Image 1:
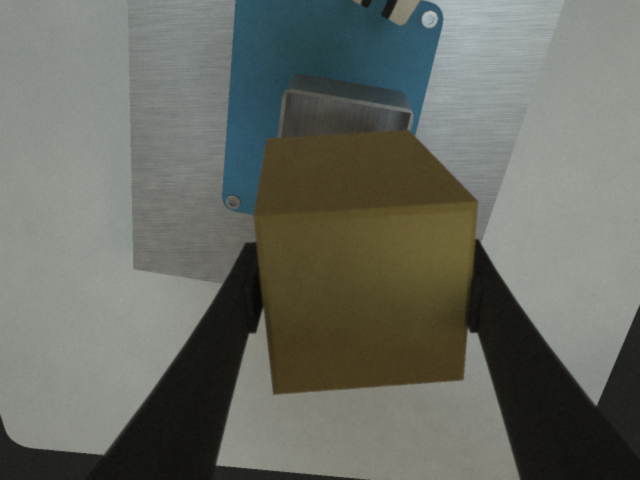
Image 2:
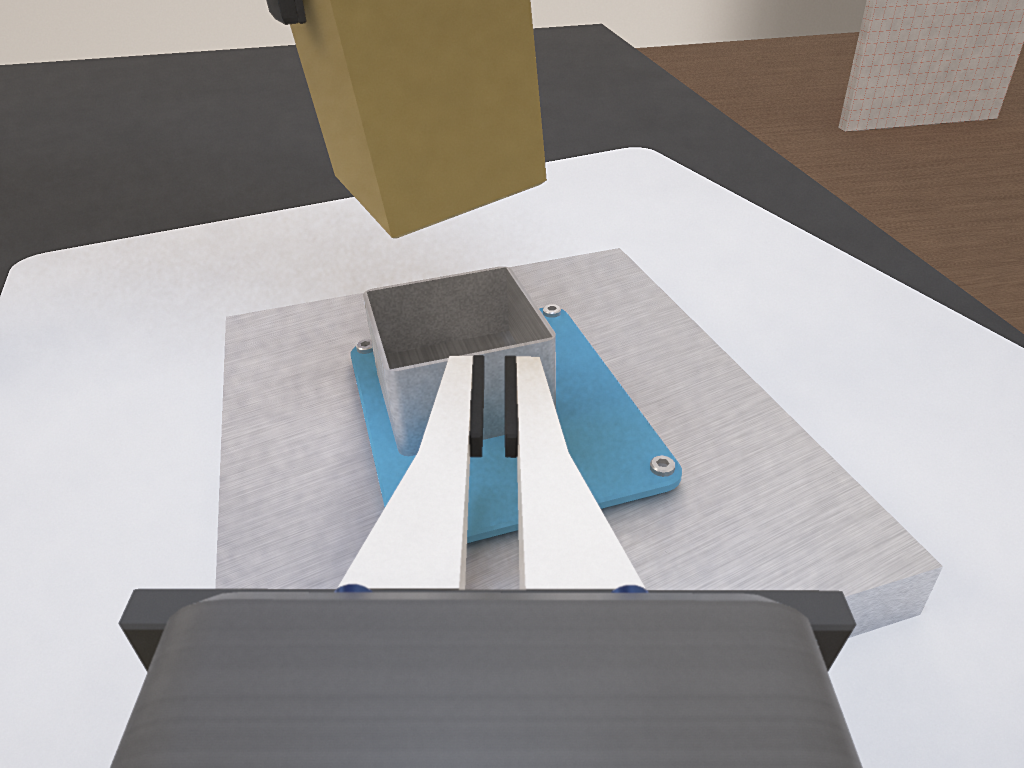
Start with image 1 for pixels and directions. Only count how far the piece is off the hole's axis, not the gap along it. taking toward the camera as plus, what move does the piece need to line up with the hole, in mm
-2 mm
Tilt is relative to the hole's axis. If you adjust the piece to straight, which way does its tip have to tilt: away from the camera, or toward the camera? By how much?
Toward the camera, 4.0 degrees
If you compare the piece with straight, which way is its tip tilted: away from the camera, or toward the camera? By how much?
Away from the camera, 4.0 degrees
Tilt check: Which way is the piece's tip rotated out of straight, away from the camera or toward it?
The tip is rotated 4.0° away from the camera.
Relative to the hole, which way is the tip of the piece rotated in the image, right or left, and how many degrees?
Left, 6.4 degrees
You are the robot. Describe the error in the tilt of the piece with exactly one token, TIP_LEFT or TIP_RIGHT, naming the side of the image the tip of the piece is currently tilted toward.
TIP_LEFT
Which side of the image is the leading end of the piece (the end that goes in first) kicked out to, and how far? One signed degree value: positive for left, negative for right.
6.4°
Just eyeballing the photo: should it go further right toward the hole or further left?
It should go further left.
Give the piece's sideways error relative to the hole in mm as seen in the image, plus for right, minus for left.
+1 mm
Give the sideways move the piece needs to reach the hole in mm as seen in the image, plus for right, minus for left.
-1 mm
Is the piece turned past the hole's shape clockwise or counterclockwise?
counterclockwise
